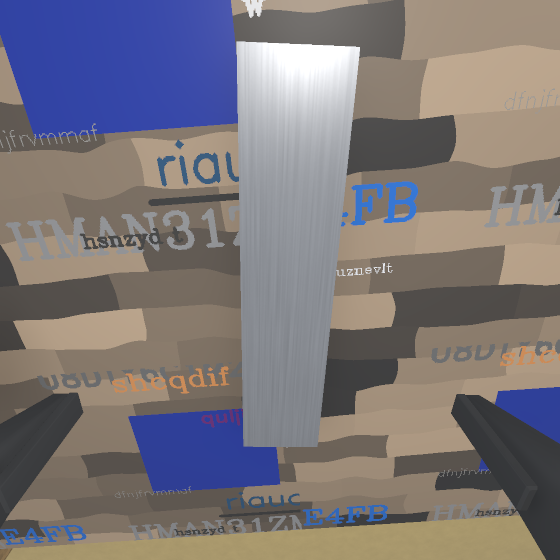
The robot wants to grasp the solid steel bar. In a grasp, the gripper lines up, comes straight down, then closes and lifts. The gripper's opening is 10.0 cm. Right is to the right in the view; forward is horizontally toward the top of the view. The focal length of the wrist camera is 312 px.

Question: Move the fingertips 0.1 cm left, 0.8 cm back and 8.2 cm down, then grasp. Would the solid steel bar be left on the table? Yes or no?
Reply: No
